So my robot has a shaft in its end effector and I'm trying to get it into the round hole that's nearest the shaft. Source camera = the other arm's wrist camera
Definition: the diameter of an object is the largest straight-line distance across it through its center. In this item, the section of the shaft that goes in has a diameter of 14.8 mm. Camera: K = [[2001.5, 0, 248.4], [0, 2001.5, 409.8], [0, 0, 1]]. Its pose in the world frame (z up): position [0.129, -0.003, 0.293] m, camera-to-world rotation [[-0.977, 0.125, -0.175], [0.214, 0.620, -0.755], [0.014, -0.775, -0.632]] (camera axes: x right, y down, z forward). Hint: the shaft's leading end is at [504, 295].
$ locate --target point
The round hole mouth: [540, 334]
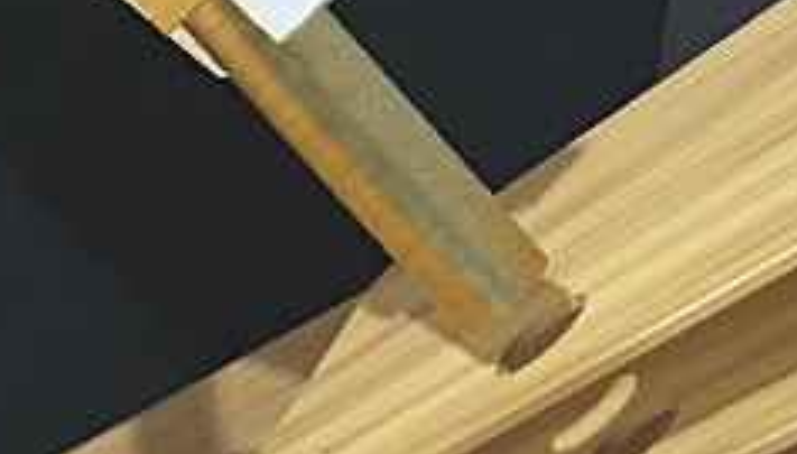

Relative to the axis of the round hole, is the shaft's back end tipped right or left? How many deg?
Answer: 0°
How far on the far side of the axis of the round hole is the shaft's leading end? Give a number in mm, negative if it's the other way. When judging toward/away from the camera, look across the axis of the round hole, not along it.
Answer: 0.0
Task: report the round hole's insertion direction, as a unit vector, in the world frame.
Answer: [-0.61, 0.44, -0.67]
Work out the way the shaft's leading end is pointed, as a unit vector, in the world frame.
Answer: [-0.61, 0.44, -0.67]
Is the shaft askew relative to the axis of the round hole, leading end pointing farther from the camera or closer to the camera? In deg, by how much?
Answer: 0°
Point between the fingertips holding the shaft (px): [280, 38]
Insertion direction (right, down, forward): [0.68, 0.71, 0.20]
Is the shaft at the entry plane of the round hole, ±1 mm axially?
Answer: No
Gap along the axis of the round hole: 7.1 mm
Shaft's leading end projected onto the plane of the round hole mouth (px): [540, 334]
